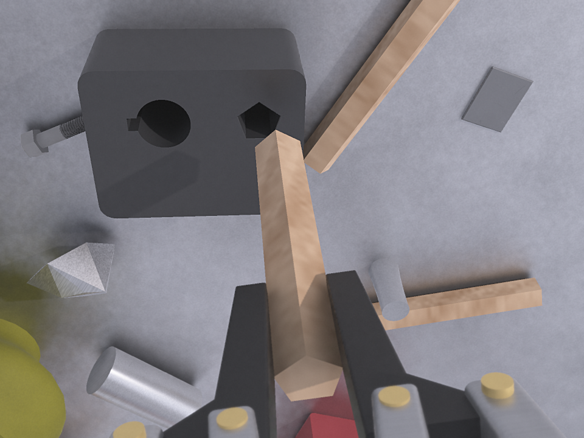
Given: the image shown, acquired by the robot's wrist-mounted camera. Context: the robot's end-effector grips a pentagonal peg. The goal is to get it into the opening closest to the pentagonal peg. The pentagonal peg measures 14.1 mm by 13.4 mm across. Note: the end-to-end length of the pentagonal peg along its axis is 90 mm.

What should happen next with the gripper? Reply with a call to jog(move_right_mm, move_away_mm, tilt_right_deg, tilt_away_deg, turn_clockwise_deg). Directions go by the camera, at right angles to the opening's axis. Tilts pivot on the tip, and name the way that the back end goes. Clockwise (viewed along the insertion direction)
jog(-5.2, 1.2, 0, 0, 8)
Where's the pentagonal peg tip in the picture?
(278, 150)
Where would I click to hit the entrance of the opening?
(259, 122)
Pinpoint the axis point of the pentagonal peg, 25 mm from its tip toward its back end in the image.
(284, 196)
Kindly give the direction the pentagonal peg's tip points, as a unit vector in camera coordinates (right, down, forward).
[-0.08, -0.60, 0.80]
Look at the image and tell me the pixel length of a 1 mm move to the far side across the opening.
2.6
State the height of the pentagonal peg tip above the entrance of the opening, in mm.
21
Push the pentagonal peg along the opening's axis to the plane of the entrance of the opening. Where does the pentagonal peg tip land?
(273, 117)
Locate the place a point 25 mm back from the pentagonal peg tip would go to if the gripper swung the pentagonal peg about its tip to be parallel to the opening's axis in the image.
(284, 196)
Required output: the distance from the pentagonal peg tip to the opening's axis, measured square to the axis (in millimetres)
5
